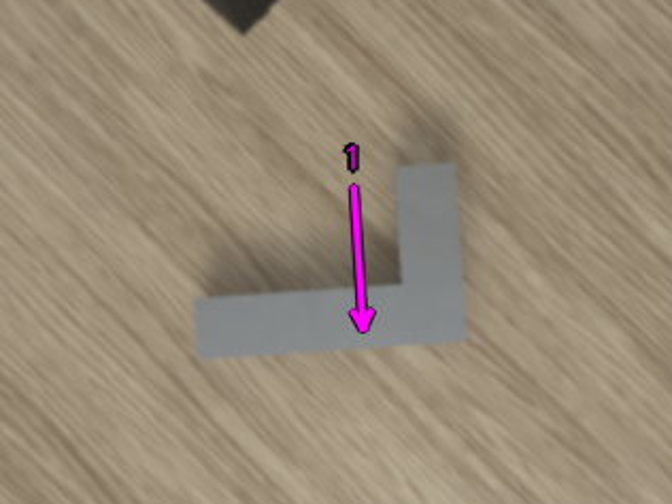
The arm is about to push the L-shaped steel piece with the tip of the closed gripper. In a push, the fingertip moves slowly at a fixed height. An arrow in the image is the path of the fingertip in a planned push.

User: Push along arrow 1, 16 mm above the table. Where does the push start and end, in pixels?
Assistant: From (353, 187) to (363, 328)

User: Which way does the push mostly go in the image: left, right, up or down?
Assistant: down

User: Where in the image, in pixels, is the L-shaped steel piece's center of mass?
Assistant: (361, 290)

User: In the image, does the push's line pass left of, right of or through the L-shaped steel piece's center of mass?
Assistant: Through it

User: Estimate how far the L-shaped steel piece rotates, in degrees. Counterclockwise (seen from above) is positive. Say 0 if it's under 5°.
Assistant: 0
